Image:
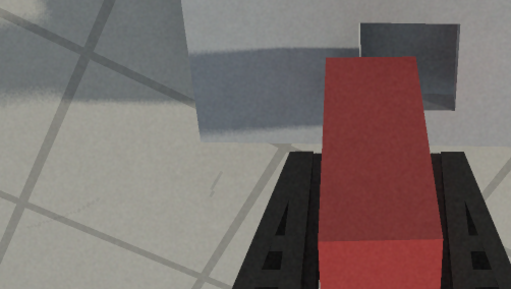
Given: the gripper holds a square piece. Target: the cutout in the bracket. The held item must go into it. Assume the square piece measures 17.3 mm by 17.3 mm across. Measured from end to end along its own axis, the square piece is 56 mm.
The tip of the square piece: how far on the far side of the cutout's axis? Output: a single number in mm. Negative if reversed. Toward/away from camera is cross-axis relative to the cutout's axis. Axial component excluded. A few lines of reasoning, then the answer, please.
Leading end at (370, 96), cutout at (408, 68)
Gap along the axis ≈ 5.4 mm
Pushed straight in, it lands at (371, 82)
Its miss has a component of 15.5 px to the far side
Scale that way ≈ 4.34 px/mm
Offset = 15.5 / 4.34 = 3.6 mm
=> 3.6

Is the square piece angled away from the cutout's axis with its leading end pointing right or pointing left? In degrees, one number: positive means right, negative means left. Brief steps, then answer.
Leading end at (370, 96)
50 mm back along its center line: (379, 261)
If it were straight, that would be at (360, 267)
The difference has a component of 18.4 px right
At about 6.7 px/mm, that's 18.4 / 6.7 = 2.7 mm
Its tail end leans asin(2.7 / 50) = 3° that way, so its leading end points left
=> -3

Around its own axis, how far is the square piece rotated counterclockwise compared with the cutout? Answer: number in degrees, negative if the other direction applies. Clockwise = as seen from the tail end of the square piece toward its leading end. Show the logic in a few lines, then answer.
Across its leading end, its midline runs from (327, 96) to (414, 95)
Matched to the cutout, that would run from (327, 96) to (414, 95)
So it's rolled about 0°
=> 0

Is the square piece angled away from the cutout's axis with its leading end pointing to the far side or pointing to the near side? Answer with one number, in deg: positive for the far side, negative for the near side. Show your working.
If it were straight, the square piece would be seen about 31° from end-on
It's seen about 30° from end-on
Its tail end leans 31 - 30 = 1° to the near side, so its leading end points to the far side
=> 1
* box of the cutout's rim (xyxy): [358, 22, 460, 110]
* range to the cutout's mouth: 17.3 cm
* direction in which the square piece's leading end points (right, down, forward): [-0.04, -0.55, 0.83]
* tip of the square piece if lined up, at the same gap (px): (408, 81)
